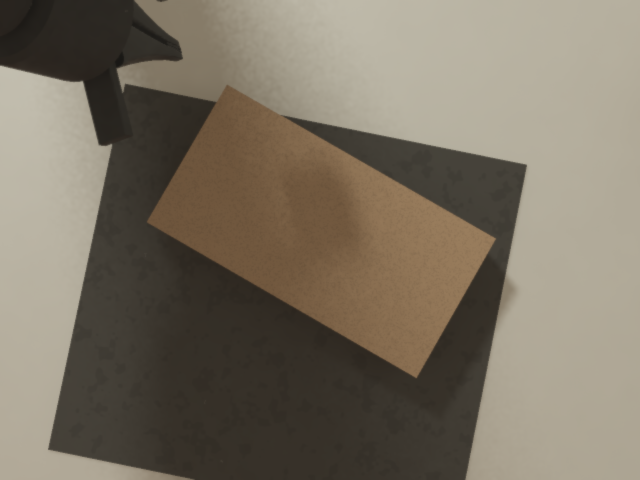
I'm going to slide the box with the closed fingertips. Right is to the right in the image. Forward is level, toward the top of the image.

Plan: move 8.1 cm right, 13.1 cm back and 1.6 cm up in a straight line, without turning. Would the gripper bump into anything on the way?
Yes.
